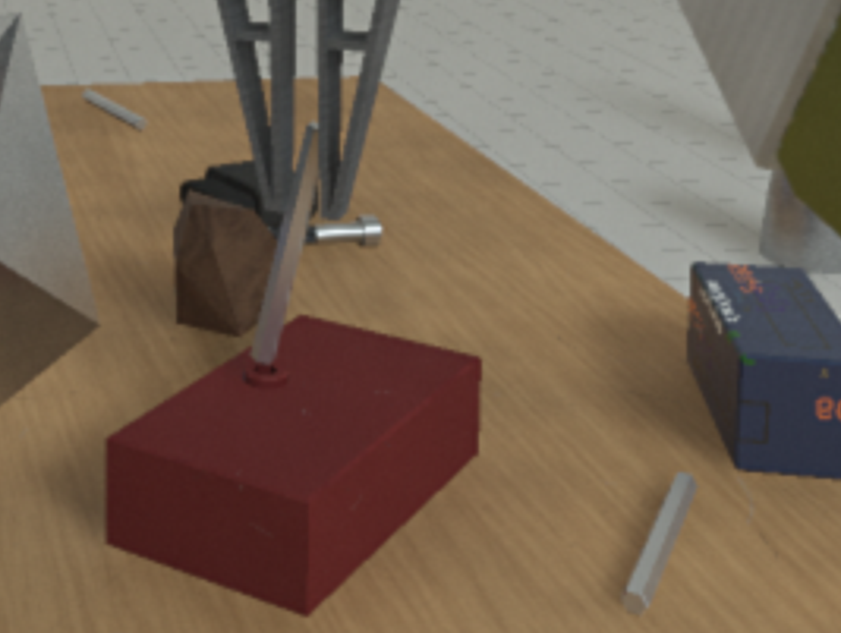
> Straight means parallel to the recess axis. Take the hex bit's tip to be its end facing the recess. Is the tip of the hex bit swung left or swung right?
It's swung left.
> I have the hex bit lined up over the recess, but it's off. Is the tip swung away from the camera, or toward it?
Away from the camera.
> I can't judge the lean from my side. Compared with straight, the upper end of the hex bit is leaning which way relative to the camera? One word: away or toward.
toward
